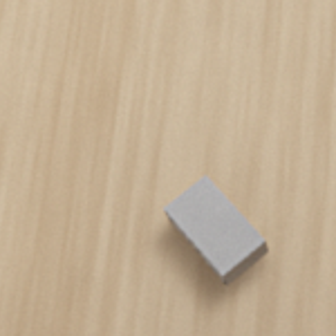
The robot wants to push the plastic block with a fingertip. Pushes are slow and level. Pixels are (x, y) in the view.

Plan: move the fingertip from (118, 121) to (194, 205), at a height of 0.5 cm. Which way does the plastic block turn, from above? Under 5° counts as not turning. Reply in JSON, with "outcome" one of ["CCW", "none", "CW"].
{"outcome": "none"}
